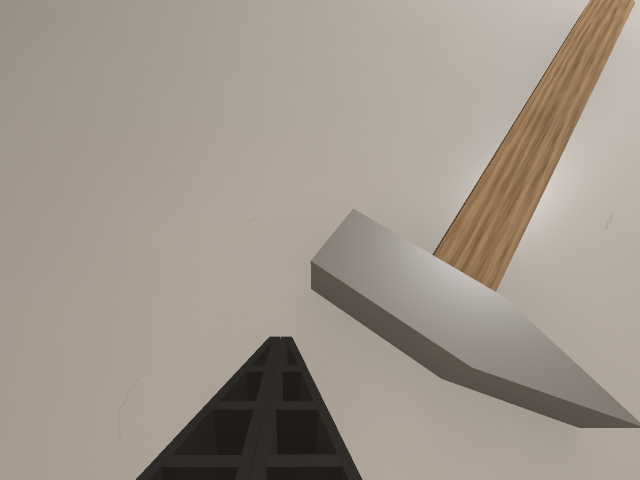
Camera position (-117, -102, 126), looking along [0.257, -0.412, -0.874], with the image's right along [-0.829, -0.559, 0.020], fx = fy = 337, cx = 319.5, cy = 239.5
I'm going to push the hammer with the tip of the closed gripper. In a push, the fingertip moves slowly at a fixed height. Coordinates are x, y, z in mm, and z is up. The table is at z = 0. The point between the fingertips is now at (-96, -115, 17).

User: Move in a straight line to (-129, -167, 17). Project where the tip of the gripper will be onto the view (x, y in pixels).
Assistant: (444, 276)

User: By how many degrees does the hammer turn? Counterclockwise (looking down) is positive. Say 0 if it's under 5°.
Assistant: 0
